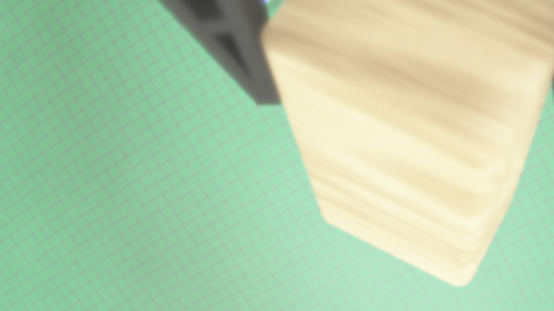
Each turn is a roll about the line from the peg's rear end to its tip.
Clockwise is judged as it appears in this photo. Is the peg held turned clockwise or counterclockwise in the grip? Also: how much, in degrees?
27° clockwise

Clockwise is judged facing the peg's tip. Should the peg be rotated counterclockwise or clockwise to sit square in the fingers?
clockwise

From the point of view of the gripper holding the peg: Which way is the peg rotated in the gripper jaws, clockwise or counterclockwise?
clockwise

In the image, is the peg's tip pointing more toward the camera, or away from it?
away

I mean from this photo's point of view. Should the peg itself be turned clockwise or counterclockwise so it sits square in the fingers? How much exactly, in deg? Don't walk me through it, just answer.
27° counterclockwise
